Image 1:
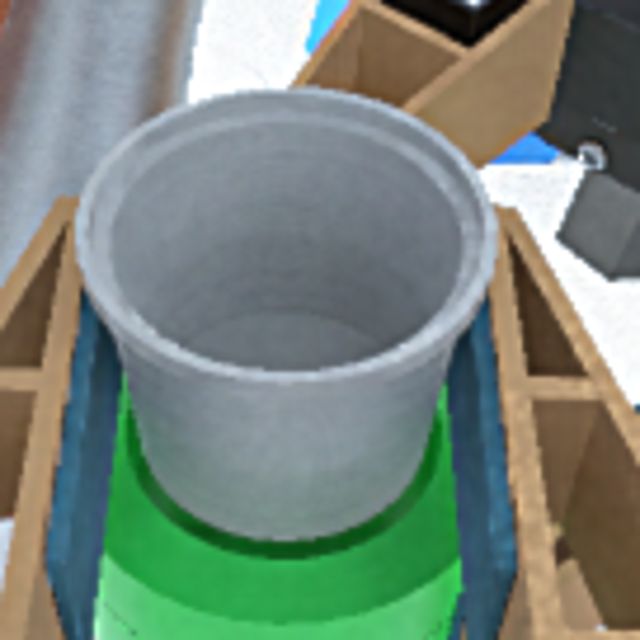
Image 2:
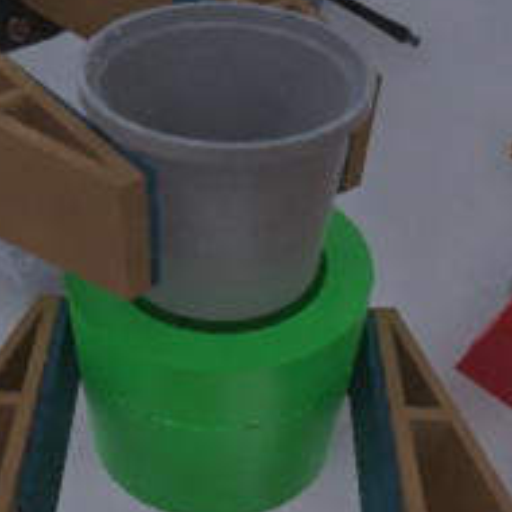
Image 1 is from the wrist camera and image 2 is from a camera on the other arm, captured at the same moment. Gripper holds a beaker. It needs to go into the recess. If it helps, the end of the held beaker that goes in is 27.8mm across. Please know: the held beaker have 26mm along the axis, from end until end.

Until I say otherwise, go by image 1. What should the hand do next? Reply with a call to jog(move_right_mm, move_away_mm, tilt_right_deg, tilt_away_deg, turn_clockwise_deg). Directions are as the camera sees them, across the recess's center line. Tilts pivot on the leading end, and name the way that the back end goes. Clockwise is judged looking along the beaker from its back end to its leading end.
jog(0.0, 0.0, 0, 0, 0)
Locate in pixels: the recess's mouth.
(283, 424)
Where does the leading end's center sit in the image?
(283, 418)
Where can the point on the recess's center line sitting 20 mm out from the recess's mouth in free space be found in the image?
(286, 280)
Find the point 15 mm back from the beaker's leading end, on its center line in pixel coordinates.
(285, 312)
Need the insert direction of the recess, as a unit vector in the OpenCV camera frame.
[-0.01, 0.61, 0.79]
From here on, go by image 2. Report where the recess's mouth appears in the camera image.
(219, 257)
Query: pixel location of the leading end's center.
(219, 252)
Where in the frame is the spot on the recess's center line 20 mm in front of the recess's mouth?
(224, 124)
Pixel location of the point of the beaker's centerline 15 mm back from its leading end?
(222, 155)
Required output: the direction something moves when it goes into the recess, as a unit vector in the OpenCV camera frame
[-0.03, 0.62, 0.79]
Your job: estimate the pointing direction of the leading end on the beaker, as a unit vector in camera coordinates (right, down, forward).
[-0.03, 0.62, 0.79]
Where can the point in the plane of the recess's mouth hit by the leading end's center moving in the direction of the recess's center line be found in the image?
(219, 257)
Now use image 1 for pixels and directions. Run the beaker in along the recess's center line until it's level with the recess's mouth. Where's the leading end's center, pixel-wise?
(283, 424)
